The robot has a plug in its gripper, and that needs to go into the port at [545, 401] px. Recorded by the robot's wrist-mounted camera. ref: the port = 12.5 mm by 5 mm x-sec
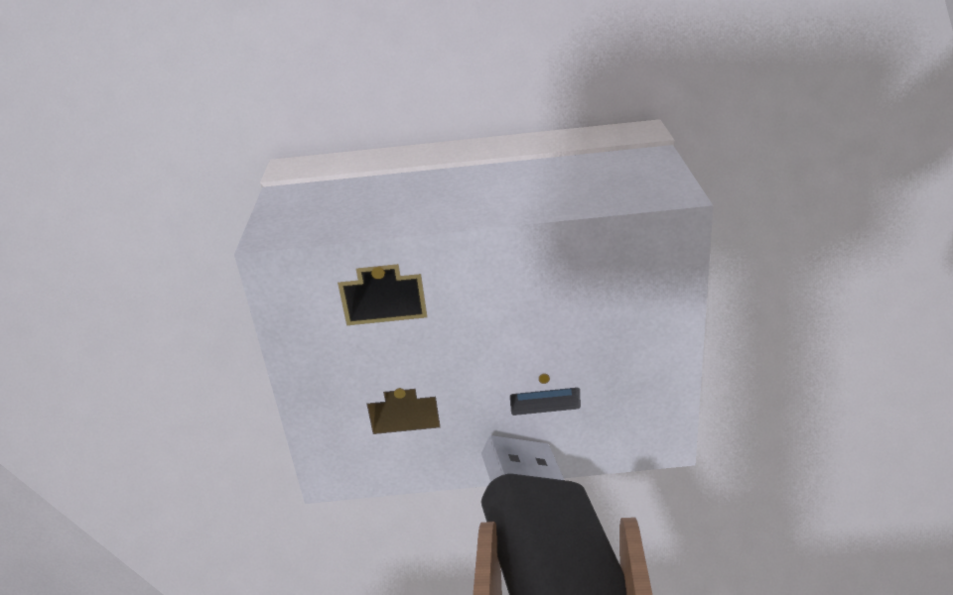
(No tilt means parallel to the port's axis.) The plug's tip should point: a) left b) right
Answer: b

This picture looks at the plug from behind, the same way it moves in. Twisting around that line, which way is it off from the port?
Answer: Clockwise.

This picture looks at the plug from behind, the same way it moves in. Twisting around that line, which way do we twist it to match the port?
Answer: Counterclockwise.

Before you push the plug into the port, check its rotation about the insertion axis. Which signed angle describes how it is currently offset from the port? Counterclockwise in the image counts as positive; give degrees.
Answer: -26°

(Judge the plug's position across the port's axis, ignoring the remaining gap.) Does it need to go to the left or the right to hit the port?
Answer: right

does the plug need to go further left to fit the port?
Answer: no

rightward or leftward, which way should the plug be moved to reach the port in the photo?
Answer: rightward

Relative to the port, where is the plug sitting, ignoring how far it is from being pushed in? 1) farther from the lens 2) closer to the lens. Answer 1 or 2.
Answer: 1

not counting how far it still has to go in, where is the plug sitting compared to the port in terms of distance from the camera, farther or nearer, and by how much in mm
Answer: farther, 8 mm

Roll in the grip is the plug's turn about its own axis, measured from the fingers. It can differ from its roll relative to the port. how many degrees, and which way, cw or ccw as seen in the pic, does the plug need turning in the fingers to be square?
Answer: 26° ccw

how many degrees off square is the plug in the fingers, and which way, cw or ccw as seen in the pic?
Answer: 26° cw
